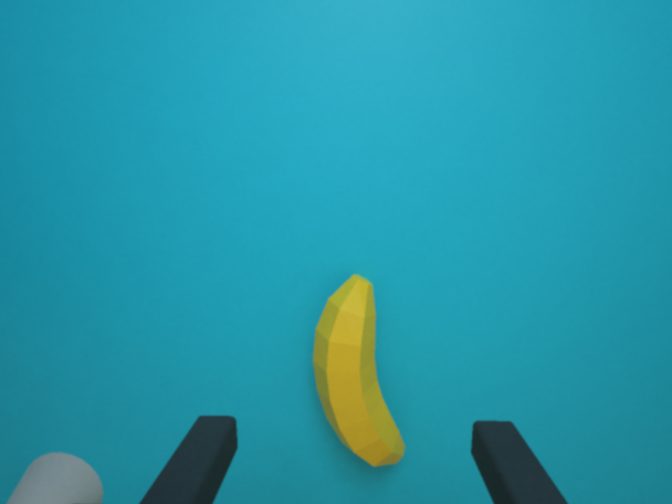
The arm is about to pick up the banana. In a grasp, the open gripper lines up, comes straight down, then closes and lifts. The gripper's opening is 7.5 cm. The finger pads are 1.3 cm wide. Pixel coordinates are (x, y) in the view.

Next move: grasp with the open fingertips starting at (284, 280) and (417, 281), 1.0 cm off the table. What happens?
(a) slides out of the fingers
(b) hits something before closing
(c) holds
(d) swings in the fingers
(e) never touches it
a
